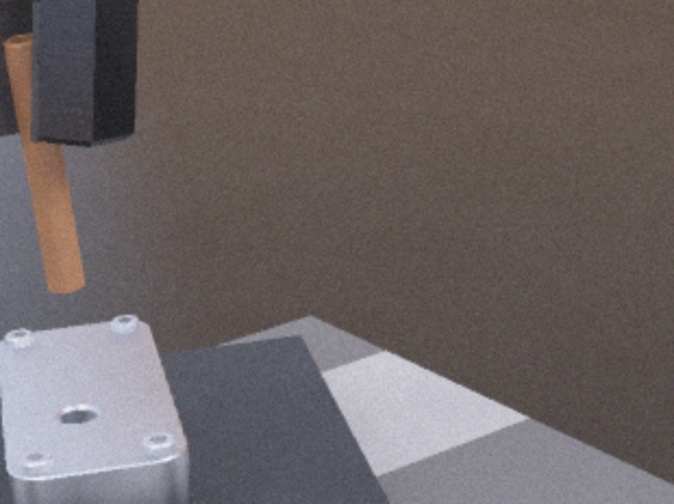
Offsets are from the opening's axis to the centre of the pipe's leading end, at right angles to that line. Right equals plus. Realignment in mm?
-1.2 mm
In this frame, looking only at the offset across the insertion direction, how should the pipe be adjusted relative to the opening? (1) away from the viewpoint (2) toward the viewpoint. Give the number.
2
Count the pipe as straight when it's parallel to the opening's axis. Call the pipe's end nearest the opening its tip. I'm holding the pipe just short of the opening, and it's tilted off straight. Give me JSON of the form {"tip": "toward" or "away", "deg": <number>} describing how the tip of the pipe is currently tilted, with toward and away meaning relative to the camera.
{"tip": "away", "deg": 3}
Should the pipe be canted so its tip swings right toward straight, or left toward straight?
Left
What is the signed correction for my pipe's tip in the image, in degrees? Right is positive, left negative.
-2°
